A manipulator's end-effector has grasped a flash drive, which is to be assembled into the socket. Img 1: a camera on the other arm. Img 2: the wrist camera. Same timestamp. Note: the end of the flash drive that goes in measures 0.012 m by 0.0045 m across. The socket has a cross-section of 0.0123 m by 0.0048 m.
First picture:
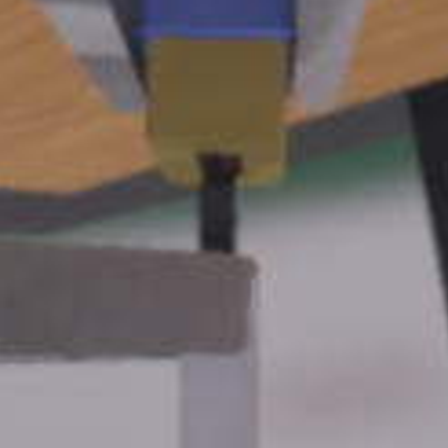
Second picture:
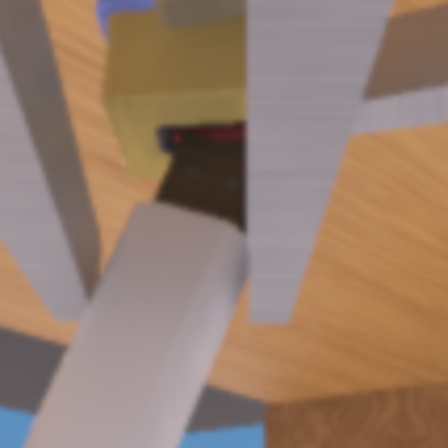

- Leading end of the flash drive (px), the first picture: (219, 177)
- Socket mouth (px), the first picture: (220, 165)
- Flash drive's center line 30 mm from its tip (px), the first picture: (220, 398)
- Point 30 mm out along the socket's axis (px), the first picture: (216, 397)
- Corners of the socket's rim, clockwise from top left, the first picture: (199, 154), (236, 154), (239, 176), (205, 176)
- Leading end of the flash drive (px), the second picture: (230, 150)
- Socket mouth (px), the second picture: (210, 137)
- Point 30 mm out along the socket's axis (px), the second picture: (203, 354)
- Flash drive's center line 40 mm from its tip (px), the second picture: (106, 435)
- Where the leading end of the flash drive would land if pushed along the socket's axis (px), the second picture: (231, 136)
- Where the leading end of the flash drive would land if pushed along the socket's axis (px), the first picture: (219, 161)

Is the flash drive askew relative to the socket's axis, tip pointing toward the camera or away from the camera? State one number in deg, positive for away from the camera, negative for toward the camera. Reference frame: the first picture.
-19.9

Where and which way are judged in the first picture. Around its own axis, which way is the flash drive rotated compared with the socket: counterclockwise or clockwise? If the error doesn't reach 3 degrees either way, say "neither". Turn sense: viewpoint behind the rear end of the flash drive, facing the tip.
neither

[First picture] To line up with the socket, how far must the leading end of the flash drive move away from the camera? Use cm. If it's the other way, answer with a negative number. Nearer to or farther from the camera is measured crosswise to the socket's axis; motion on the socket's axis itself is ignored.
0.3

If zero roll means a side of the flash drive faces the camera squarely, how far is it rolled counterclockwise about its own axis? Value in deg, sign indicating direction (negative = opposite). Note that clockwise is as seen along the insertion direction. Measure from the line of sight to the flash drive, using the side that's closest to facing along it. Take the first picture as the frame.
3.3

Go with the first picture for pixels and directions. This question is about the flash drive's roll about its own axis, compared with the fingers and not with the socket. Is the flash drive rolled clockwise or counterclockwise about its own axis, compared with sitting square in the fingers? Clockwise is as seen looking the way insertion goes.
Counterclockwise
